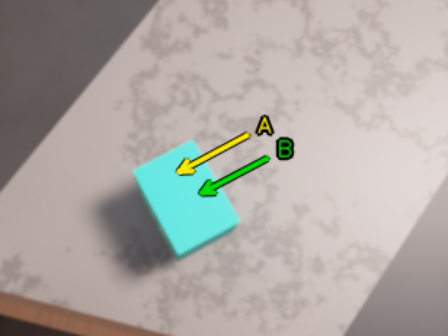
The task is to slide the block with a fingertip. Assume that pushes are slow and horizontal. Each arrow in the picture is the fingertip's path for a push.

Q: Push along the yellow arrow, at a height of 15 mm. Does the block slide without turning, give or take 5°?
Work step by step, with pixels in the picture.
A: The push goes from (247, 135) to (179, 171).
In the picture, it goes mostly left.
The center of mass is at (184, 203).
The push's line passes above the center of mass.
Pushing left, above the center of mass, turns it counterclockwise.
Answer: No.
